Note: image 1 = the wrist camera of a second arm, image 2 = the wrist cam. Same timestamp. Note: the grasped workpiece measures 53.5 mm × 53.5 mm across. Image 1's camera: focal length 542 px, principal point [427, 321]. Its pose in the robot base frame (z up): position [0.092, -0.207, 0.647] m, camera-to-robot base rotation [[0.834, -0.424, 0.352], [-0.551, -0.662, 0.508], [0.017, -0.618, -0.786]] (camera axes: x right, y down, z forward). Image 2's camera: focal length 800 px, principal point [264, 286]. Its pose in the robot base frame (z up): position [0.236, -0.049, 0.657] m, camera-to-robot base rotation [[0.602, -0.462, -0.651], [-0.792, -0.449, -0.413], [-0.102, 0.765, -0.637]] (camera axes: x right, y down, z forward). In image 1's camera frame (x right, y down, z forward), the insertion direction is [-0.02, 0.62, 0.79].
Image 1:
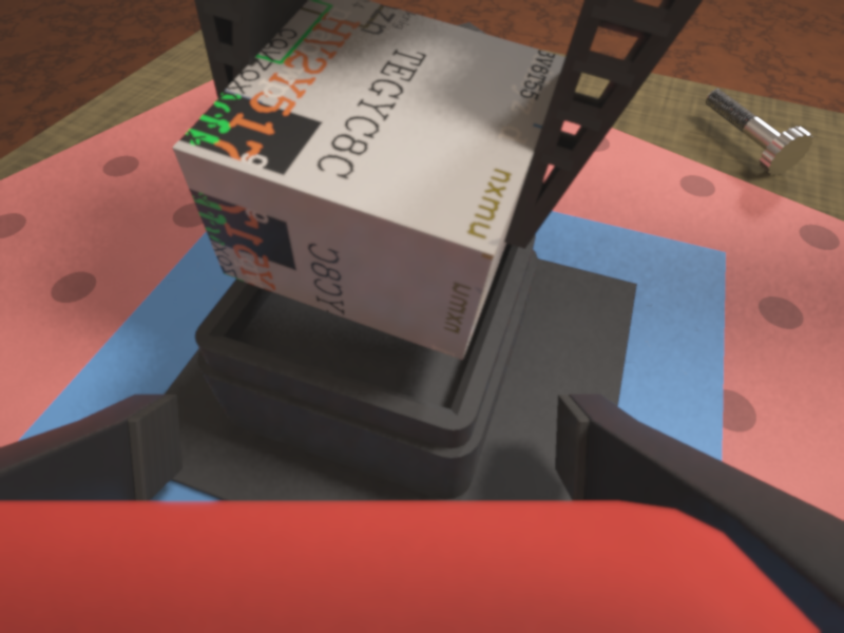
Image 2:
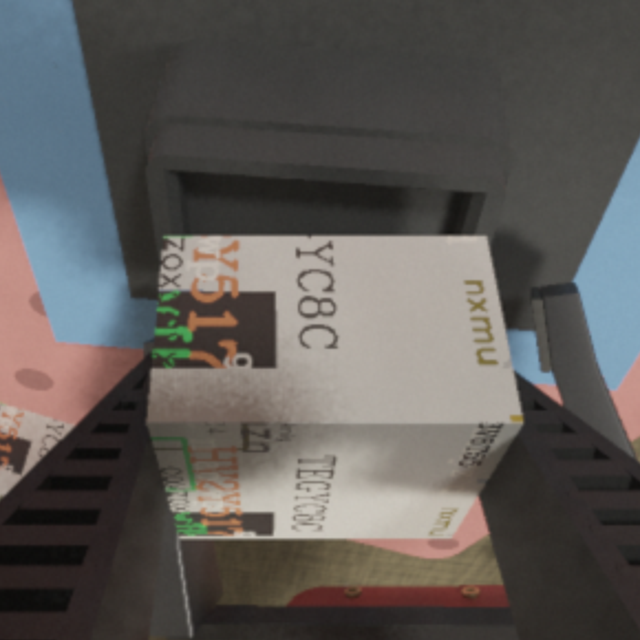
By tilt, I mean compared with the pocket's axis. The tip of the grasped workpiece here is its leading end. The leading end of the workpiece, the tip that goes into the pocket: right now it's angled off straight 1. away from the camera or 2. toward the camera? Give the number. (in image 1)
1
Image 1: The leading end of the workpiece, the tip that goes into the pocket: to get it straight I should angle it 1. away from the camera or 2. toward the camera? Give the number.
2
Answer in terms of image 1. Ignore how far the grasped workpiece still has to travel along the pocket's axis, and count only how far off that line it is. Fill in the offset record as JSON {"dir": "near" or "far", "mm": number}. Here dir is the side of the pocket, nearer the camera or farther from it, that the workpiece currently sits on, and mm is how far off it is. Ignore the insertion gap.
{"dir": "far", "mm": 4.3}
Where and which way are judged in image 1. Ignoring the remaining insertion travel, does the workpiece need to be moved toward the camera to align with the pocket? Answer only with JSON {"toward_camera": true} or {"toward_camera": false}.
{"toward_camera": true}
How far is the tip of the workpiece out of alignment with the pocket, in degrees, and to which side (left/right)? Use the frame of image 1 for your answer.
3 degrees, left
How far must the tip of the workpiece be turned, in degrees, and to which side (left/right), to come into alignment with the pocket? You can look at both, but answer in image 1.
3 degrees, right
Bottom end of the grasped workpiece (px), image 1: [388, 225]
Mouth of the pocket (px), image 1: [379, 278]
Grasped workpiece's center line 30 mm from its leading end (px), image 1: [392, 116]
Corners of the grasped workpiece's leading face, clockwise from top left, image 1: [332, 121], [528, 183], [462, 360], [223, 274]
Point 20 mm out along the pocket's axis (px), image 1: [374, 215]
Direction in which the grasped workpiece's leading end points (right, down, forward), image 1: [-0.08, 0.52, 0.85]
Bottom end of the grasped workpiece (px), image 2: [316, 320]
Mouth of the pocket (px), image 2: [314, 284]
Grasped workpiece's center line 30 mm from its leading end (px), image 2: [322, 468]
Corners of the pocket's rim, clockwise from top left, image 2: [175, 177], [473, 199], [425, 369], [193, 349]
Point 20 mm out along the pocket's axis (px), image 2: [308, 363]
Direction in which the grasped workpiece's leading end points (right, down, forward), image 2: [0.00, -0.82, 0.57]
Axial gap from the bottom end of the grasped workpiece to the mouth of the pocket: 13.4 mm
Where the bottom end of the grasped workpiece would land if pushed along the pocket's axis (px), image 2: [320, 268]
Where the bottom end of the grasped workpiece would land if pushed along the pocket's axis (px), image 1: [390, 265]
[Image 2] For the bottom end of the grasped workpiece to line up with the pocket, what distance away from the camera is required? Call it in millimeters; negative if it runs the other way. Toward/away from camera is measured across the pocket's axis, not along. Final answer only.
5.1
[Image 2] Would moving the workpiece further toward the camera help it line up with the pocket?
No
